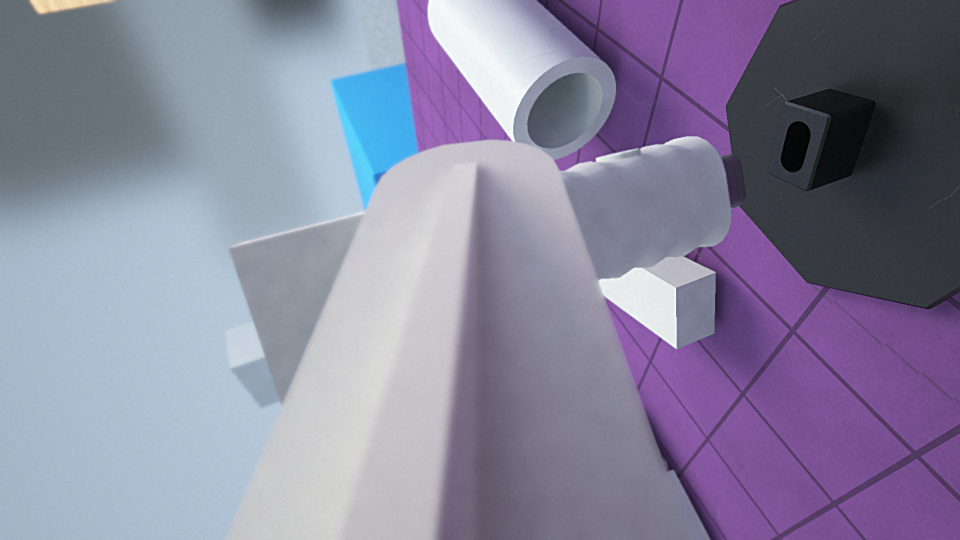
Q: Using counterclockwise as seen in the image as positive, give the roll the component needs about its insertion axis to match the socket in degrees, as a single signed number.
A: -26.1
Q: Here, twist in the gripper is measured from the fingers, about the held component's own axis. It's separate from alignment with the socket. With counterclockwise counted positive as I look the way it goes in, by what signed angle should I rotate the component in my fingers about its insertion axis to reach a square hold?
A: -26.1°
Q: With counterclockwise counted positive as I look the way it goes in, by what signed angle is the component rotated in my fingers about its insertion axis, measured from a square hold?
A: 26.1°
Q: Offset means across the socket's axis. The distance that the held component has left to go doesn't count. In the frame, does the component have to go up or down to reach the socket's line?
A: It has to go up in the frame.
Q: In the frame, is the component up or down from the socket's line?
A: It's down from the line in the frame.
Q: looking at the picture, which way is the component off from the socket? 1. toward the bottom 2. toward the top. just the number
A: 1
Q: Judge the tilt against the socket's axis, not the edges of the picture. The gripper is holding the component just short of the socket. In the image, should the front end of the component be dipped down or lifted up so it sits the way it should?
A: up
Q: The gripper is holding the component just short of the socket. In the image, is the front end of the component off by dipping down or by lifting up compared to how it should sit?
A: down
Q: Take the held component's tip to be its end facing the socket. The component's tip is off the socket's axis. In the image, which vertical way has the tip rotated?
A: Down
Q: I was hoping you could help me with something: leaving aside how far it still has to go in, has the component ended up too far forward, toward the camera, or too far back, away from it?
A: forward
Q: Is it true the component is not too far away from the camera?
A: Yes
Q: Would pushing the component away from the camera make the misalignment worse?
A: No
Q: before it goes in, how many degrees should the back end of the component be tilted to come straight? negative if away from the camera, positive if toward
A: -2.9°
